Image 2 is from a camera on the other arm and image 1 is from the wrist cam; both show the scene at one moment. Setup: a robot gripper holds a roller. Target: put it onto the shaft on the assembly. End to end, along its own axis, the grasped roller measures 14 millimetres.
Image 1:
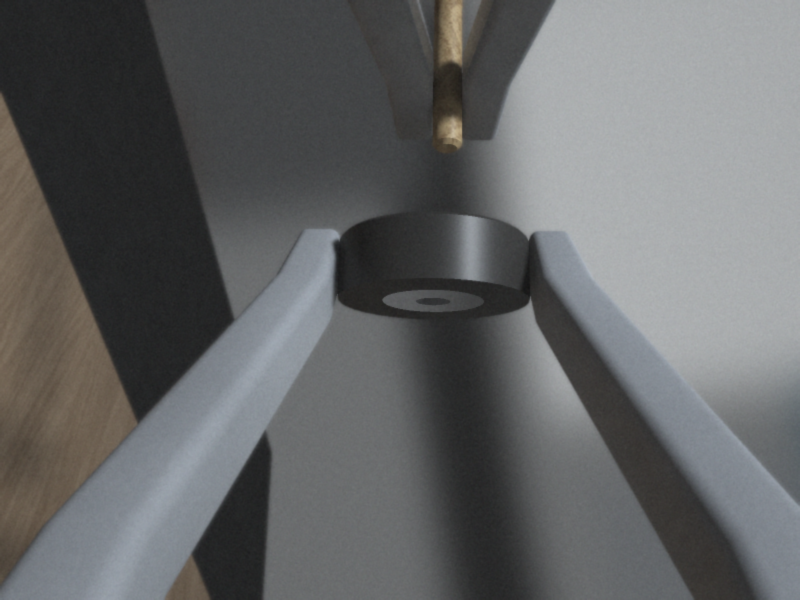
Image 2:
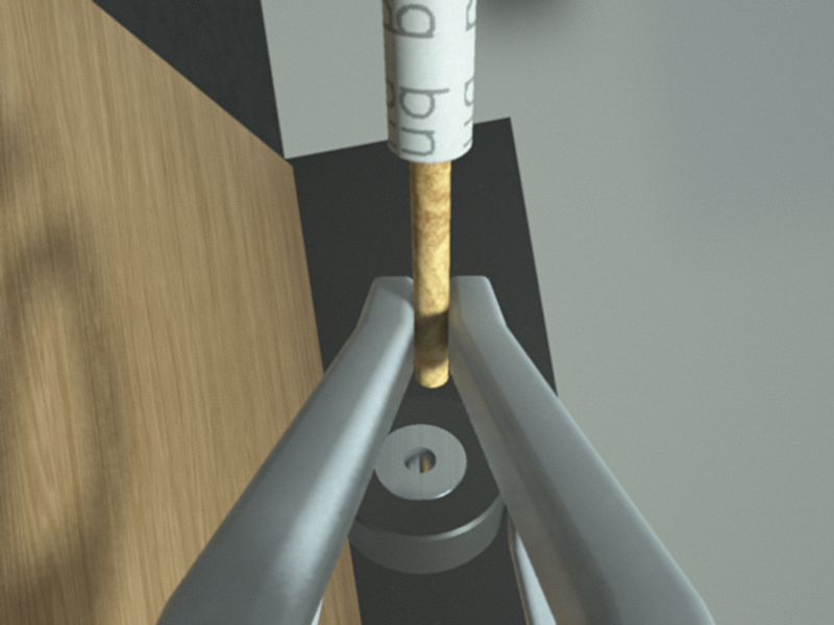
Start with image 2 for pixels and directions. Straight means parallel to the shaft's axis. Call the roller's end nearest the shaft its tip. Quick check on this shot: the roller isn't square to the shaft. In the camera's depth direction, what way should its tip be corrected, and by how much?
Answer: Away from the camera, 2°
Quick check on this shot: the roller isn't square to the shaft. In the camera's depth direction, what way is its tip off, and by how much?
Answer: Toward the camera, 2°
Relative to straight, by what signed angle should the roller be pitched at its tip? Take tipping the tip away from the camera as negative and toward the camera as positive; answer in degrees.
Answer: -2°
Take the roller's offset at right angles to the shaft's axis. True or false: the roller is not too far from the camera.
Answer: True
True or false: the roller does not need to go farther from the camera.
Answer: False
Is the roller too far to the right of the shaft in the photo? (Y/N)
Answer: N
